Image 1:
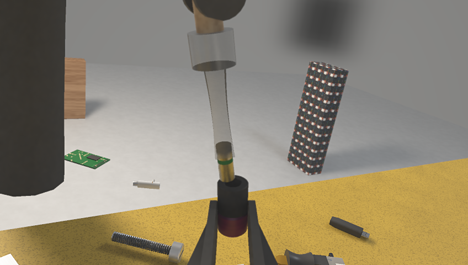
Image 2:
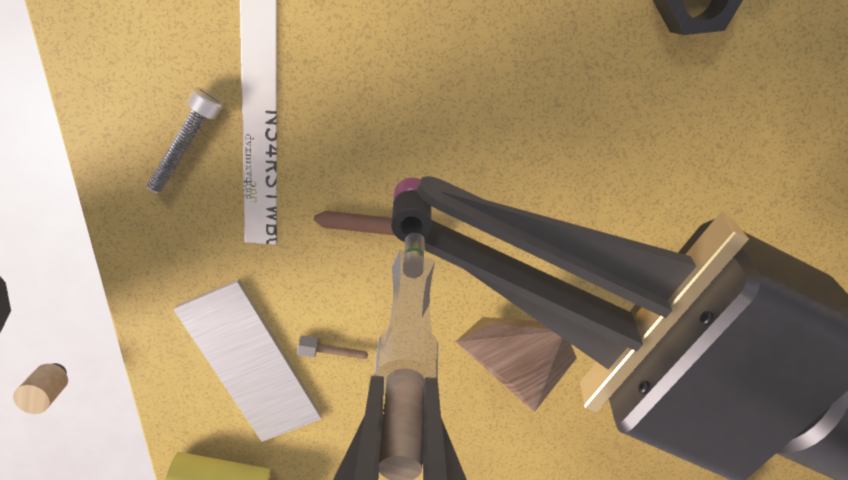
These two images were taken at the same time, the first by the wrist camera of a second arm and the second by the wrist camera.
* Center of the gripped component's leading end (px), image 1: [227, 178]
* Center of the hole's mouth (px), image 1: [232, 182]
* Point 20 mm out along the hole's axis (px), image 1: [233, 137]
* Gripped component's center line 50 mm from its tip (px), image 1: [212, 53]
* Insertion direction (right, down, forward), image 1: [-0.01, 0.92, 0.39]
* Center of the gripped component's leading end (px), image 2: [415, 240]
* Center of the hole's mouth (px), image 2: [411, 226]
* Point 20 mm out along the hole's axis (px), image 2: [410, 260]
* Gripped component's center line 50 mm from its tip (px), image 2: [407, 358]
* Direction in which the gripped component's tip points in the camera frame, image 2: [0.03, -0.59, 0.81]
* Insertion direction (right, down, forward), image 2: [0.00, -0.51, 0.86]
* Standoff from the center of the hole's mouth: 3 mm
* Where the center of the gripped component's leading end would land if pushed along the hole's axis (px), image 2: [415, 234]
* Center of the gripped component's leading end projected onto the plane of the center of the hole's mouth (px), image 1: [227, 185]
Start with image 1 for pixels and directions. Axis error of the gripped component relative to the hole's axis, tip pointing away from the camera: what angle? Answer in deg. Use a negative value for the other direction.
+1
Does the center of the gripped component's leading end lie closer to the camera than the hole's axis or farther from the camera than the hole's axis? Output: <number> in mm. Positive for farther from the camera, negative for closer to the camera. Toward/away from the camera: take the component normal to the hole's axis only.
-2
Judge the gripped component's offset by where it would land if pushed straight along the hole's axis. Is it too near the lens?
Yes
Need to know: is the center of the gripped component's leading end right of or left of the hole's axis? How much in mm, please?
Left, 2 mm
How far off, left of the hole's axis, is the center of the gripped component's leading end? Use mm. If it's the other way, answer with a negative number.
+2
